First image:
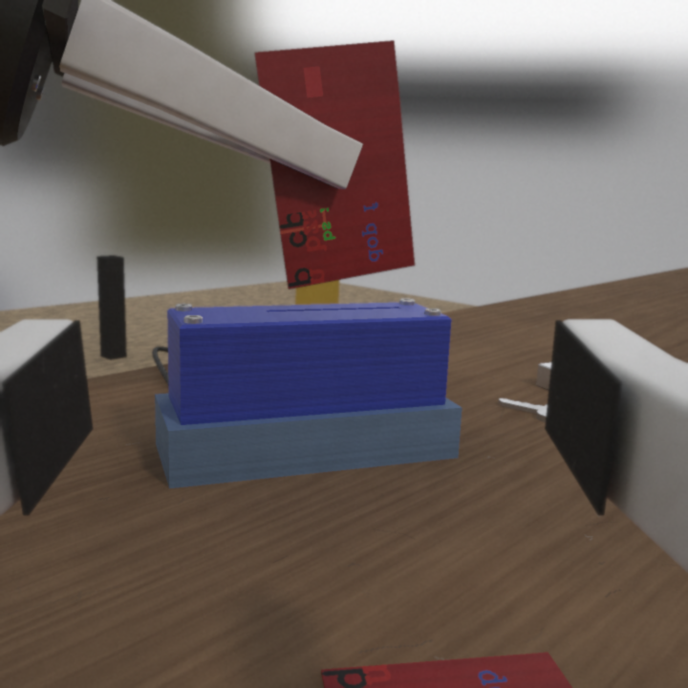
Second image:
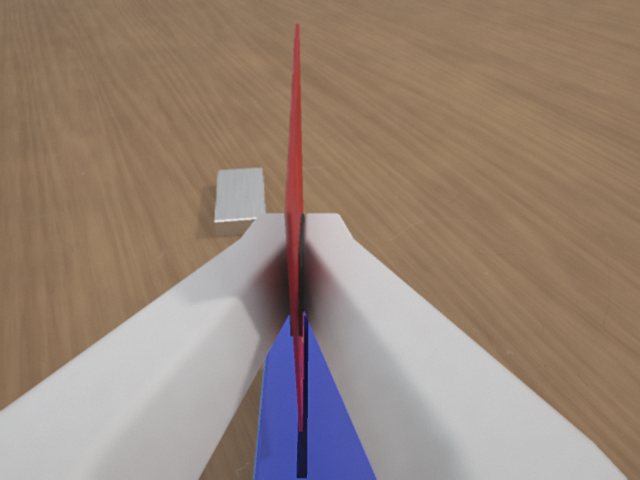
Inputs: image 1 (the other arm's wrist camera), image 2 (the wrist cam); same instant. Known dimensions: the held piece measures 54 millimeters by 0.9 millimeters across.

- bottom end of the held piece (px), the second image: (302, 340)
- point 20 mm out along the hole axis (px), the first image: (337, 258)

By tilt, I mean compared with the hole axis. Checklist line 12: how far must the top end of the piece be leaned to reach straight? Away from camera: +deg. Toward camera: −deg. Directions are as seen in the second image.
9°

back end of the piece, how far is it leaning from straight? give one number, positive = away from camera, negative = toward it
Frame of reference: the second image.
-9°

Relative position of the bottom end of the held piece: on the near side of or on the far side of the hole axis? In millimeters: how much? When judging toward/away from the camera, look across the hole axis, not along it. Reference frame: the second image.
far side, 7.2 mm

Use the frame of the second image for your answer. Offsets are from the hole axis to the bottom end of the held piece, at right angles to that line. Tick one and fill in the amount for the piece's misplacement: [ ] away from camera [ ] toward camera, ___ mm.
Away from camera, 7.2 mm
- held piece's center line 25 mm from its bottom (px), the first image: (345, 214)
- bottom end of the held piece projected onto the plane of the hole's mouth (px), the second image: (302, 364)
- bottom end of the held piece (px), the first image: (353, 277)
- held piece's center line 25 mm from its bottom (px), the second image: (300, 296)
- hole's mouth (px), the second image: (303, 384)
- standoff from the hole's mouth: 12.6 mm

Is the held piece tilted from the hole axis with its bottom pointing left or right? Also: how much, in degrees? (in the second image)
0°
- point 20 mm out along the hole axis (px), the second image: (302, 345)
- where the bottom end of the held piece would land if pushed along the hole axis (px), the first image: (352, 308)

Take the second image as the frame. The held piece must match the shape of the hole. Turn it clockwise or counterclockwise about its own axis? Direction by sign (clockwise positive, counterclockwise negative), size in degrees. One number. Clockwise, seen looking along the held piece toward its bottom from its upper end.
0
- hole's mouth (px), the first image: (335, 309)
